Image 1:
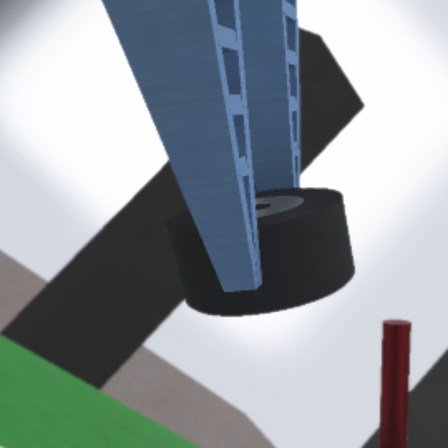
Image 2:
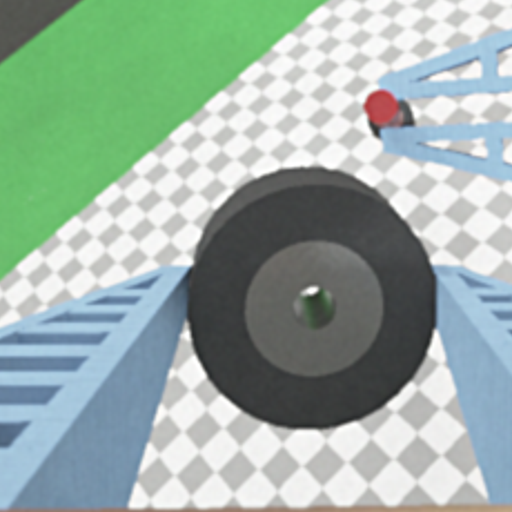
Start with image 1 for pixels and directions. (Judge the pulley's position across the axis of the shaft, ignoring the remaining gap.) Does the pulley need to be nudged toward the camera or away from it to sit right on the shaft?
Toward it
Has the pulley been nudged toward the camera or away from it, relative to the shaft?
Away from it
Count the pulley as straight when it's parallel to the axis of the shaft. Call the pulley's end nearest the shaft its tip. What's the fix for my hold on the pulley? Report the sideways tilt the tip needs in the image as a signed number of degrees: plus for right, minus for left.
-10.4°
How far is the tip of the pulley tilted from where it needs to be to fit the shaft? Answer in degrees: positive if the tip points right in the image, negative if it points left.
+10.4°
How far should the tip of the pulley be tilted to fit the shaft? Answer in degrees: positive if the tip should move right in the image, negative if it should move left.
-10.4°
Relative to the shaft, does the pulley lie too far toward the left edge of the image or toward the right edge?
It lies too far toward the left edge.
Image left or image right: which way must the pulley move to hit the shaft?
Image right
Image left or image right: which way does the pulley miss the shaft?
Image left
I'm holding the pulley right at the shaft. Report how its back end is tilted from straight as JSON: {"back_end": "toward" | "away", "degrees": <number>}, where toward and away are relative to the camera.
{"back_end": "toward", "degrees": 10.4}
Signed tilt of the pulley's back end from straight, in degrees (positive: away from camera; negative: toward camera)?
-10.4°
